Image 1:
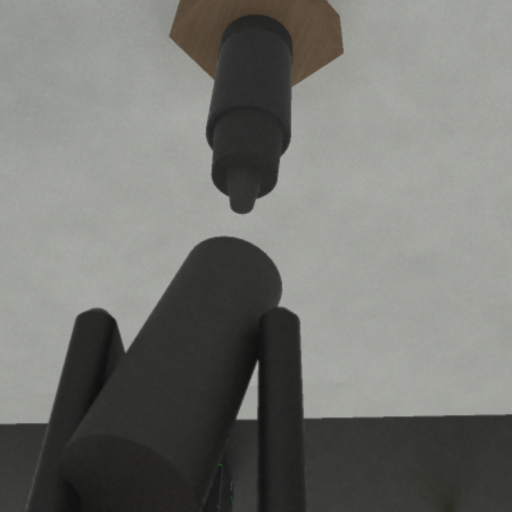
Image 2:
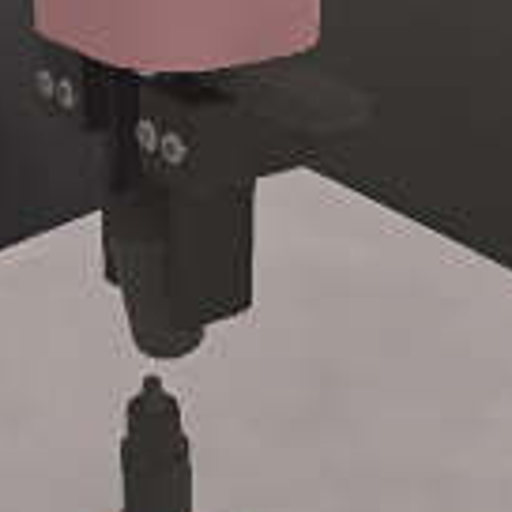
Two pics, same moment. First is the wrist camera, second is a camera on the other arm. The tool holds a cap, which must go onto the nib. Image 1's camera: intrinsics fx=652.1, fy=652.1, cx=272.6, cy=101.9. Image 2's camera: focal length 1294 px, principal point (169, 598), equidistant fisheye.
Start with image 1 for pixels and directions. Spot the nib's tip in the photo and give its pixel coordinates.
(241, 206)

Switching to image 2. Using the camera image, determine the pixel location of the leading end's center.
(168, 331)

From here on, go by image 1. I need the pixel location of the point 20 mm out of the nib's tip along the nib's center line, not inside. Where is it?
(232, 304)

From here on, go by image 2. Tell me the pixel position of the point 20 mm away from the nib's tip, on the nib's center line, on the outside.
(148, 305)

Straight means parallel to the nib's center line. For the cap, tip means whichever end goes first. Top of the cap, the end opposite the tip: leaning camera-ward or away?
Camera-ward

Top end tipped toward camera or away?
toward

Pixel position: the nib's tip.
(151, 380)

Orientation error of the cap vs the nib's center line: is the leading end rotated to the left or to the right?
Right

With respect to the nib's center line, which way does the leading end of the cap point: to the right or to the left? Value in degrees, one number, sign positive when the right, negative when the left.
5.8

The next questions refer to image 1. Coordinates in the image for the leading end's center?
(233, 279)

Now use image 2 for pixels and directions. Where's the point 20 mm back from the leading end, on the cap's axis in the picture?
(157, 272)

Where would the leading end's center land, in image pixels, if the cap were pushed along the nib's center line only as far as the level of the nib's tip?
(170, 374)

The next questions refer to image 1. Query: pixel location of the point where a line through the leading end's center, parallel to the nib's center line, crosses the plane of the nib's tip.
(238, 224)

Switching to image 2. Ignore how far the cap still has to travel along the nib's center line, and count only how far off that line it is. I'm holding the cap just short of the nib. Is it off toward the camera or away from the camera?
It's off away from the camera.

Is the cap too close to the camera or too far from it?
Too far

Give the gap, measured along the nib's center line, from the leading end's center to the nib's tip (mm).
11.8
